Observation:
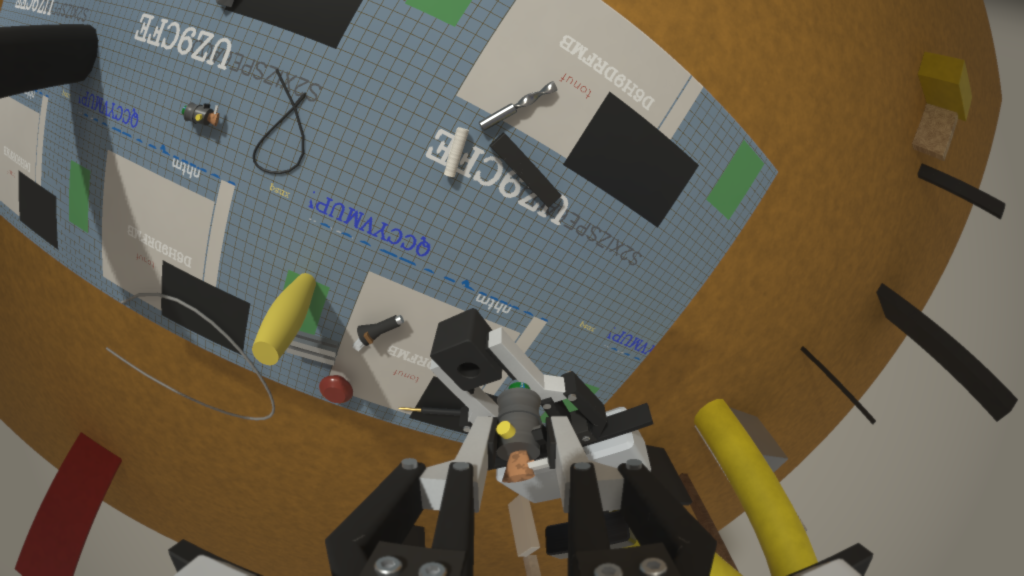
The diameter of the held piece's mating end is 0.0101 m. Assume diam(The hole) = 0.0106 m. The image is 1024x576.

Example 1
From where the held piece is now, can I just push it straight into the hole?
Not yet. Move the held piece 23.8 mm to the left and 4.7 mm further from the camera. Then push it straight in.
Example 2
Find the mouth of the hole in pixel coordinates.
[469, 370]
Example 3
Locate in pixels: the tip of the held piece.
[519, 388]
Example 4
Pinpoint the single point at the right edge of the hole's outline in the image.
[480, 371]
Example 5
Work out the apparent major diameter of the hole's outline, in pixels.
22
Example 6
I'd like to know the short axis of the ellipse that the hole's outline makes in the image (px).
14
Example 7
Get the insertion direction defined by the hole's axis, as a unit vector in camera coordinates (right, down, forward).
[0.02, -0.58, 0.82]
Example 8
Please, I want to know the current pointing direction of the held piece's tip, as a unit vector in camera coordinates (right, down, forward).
[0.02, -0.58, 0.82]
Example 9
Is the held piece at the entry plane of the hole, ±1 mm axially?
No
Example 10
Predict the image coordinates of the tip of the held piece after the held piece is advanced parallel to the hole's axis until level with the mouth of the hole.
[519, 367]
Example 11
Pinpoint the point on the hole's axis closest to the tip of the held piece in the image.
[466, 391]
